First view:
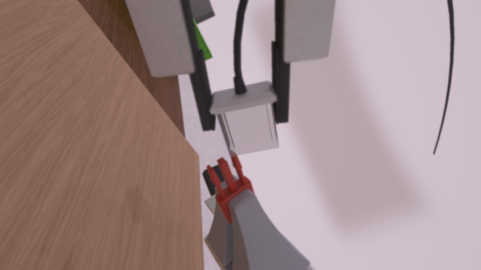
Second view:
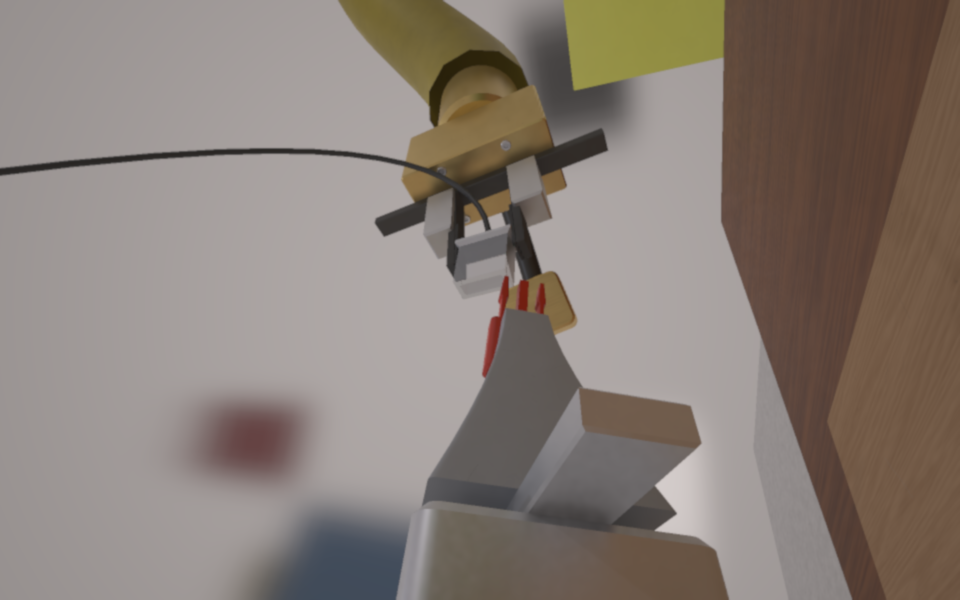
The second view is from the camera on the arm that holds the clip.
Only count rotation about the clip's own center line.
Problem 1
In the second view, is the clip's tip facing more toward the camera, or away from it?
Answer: Away

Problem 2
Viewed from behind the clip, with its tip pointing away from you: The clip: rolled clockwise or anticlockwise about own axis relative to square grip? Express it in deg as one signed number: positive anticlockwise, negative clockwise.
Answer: 0
